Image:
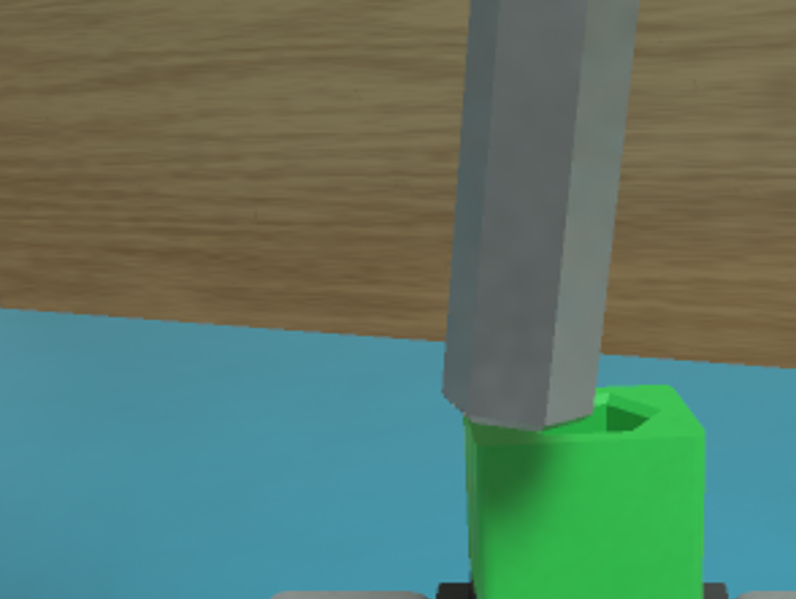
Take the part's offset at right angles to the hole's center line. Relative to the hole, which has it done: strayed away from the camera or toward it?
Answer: toward
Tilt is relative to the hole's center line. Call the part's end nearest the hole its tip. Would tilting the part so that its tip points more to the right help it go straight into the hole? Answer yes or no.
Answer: yes
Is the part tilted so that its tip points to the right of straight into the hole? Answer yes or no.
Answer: no
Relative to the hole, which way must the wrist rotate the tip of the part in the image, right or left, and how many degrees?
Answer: Right, 7 degrees
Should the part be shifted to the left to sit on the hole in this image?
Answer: No
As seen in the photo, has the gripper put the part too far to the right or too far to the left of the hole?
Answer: It has put it too far to the left.
